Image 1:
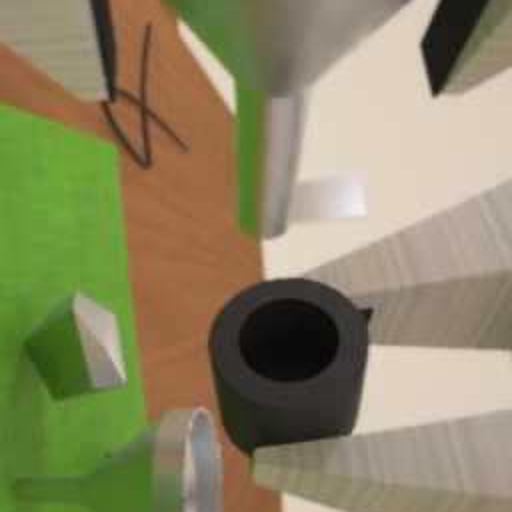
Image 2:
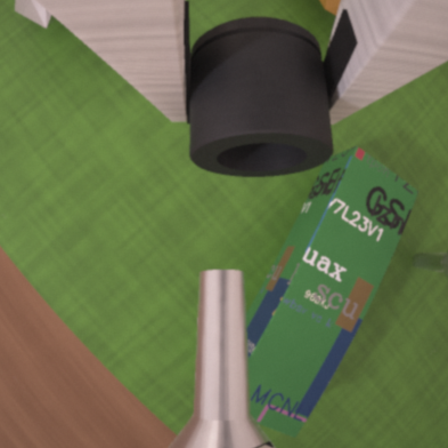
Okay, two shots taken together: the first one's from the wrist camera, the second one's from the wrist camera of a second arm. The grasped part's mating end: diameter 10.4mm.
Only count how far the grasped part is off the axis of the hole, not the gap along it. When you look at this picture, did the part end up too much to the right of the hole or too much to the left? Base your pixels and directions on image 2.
left
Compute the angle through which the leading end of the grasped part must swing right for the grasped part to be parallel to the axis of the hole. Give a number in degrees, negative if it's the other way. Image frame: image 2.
+1
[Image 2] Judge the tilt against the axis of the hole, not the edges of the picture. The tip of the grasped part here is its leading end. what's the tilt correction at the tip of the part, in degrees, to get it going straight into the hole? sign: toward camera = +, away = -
+6°
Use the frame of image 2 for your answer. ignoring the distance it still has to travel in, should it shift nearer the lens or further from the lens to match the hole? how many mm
nearer the lens, 1.6 mm
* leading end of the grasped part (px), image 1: (263, 220)
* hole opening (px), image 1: (288, 338)
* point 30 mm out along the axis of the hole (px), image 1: (286, 215)
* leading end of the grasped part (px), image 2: (221, 272)
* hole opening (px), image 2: (261, 158)
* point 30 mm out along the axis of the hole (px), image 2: (265, 317)
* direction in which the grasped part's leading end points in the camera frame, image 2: [0.00, -0.95, 0.30]
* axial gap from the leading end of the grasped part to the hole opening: 21.5 mm
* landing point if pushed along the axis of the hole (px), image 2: (220, 162)
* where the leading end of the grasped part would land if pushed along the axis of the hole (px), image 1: (268, 304)
